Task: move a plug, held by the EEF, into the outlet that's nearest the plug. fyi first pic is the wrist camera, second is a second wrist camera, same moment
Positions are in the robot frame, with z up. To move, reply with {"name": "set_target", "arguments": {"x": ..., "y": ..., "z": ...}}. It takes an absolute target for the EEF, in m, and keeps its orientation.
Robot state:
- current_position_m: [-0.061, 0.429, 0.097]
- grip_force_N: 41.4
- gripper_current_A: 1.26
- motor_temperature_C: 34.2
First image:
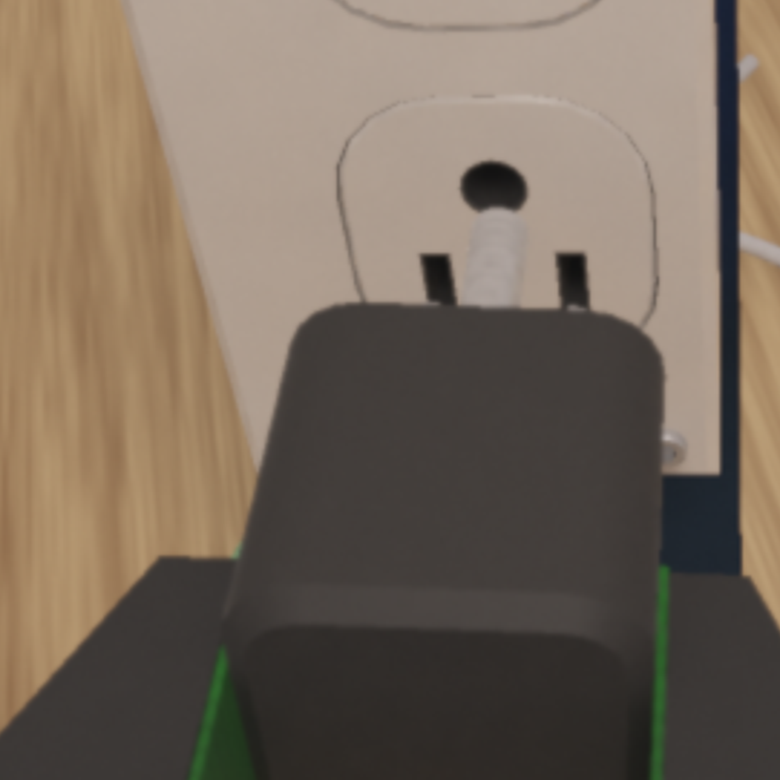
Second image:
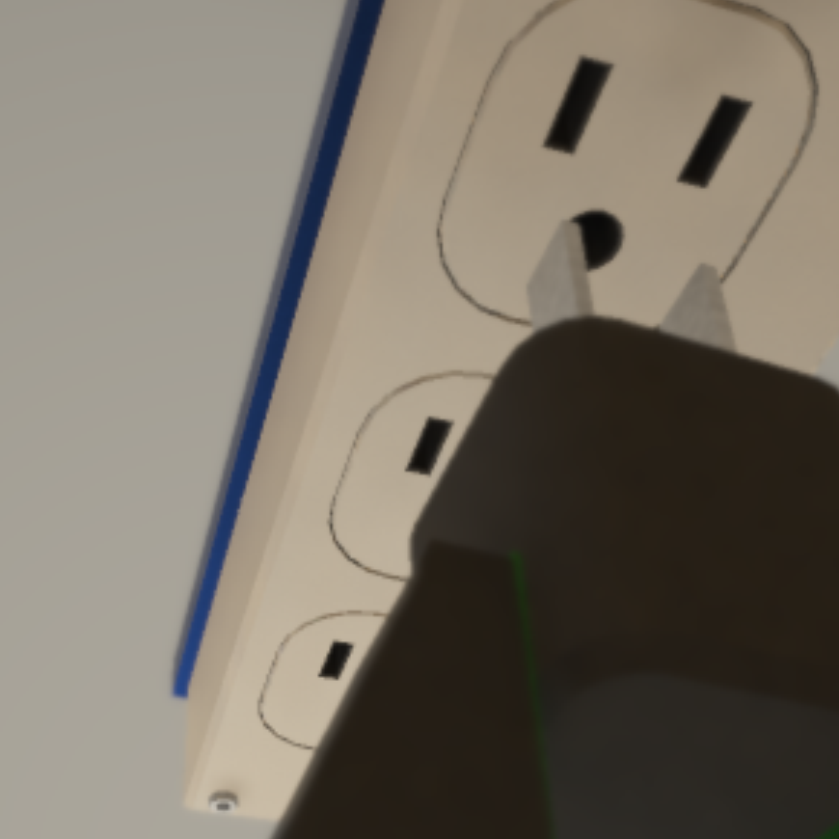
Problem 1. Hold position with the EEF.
{"name": "set_target", "arguments": {"x": -0.061, "y": 0.429, "z": 0.097}}
